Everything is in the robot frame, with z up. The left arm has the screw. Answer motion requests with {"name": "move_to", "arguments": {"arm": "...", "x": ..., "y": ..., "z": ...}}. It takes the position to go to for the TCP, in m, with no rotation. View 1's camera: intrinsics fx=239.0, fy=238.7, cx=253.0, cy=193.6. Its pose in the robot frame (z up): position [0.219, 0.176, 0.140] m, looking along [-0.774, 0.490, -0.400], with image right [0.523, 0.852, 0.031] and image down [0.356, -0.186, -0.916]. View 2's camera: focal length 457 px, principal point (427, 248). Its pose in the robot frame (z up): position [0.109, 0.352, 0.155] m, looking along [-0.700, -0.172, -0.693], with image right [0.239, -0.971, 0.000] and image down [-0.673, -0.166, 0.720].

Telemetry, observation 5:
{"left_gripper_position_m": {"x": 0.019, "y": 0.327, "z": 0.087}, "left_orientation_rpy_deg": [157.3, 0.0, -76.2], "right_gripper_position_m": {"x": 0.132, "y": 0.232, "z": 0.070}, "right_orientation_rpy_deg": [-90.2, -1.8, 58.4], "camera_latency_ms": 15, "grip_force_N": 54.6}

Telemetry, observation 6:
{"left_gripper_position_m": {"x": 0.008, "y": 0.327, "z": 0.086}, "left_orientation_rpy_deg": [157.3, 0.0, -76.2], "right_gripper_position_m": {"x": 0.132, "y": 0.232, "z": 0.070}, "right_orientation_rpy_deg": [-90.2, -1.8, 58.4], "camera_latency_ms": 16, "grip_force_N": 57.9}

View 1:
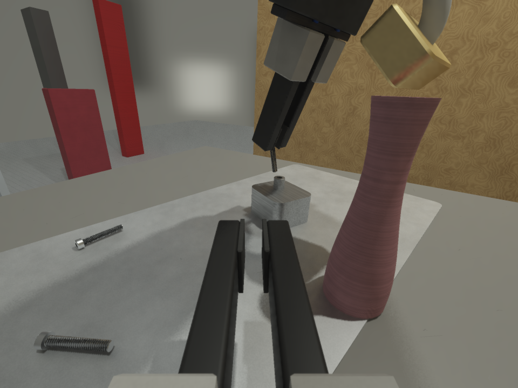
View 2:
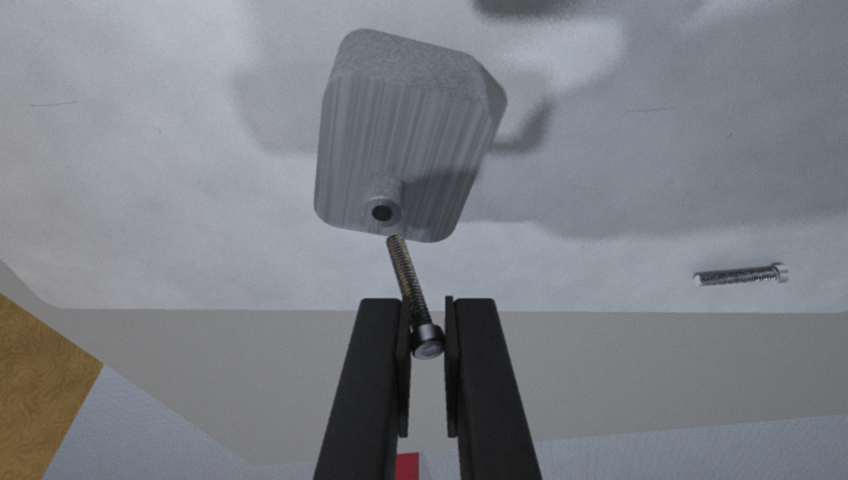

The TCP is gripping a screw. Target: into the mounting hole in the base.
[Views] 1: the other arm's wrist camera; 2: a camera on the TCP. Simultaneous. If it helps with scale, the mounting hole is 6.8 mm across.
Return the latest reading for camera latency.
16 ms
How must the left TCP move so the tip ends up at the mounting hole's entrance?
{"name": "move_to", "arguments": {"arm": "left", "x": 0.011, "y": 0.332, "z": 0.079}}
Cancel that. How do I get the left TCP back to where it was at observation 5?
{"name": "move_to", "arguments": {"arm": "left", "x": 0.019, "y": 0.327, "z": 0.087}}
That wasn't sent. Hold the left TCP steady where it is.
{"name": "move_to", "arguments": {"arm": "left", "x": 0.008, "y": 0.327, "z": 0.086}}
